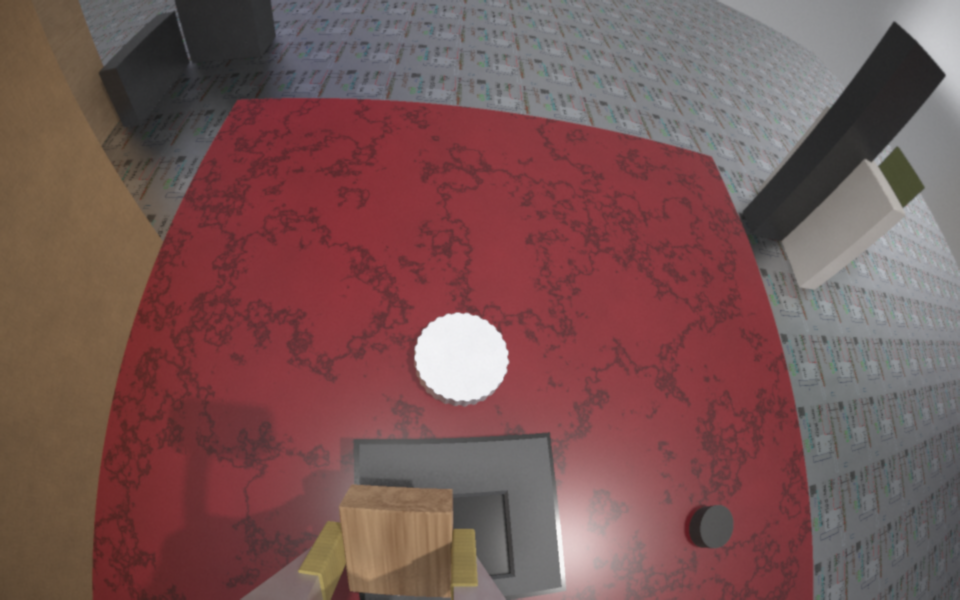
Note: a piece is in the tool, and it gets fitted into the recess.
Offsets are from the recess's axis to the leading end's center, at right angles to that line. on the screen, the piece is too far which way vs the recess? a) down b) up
b
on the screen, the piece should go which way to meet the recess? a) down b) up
a
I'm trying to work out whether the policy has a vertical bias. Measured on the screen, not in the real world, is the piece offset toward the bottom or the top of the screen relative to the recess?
Top
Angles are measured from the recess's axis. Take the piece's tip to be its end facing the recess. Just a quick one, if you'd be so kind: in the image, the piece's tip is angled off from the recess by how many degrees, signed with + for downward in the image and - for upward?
-28°
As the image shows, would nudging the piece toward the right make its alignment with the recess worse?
No
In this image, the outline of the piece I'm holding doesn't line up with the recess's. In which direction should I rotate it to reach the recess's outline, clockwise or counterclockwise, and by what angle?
Counterclockwise, 2°.
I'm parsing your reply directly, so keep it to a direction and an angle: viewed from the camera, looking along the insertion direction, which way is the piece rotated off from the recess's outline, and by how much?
clockwise 2°
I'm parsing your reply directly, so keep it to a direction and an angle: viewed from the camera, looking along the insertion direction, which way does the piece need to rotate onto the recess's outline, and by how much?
counterclockwise 2°
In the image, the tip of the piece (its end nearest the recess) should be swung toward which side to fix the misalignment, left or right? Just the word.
left
